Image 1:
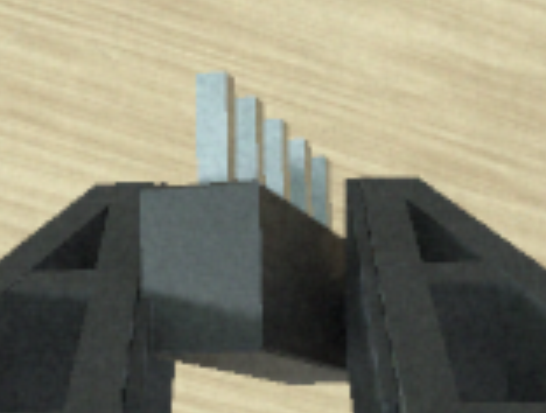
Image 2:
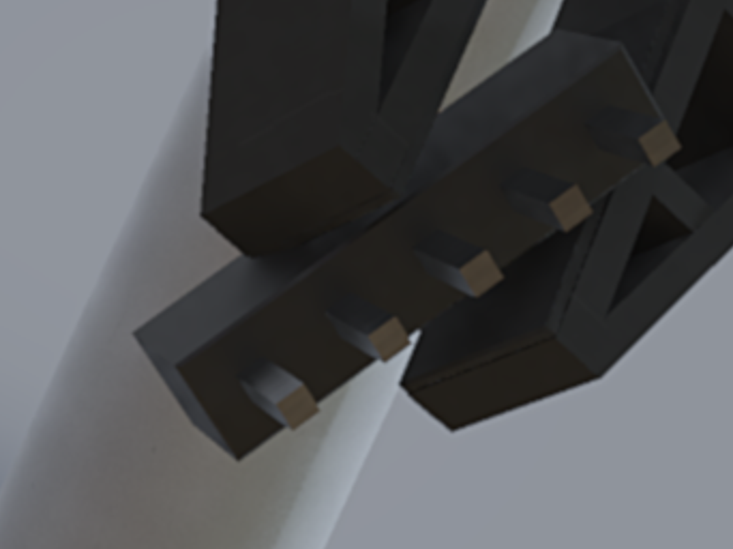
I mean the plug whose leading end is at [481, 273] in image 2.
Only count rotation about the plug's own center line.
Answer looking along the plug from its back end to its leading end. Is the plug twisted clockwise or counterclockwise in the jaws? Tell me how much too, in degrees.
Counterclockwise, 16°

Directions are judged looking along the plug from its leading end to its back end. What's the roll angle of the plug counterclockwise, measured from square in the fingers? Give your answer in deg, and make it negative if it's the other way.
-16
